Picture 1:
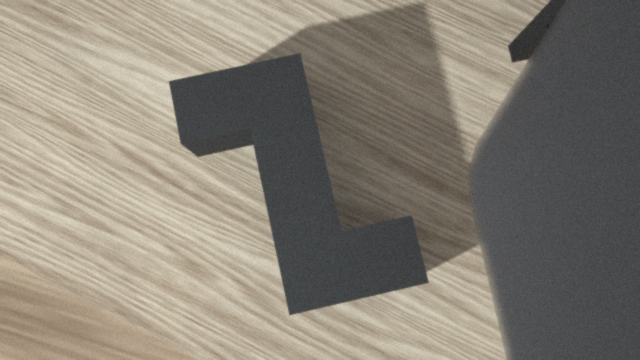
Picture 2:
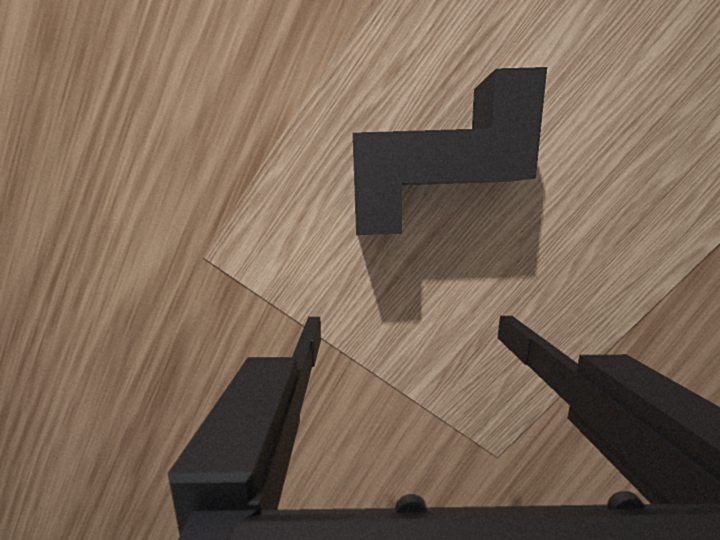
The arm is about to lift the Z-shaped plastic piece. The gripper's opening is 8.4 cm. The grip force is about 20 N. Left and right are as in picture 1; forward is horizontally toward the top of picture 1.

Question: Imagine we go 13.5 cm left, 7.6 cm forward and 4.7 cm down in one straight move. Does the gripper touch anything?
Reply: Yes
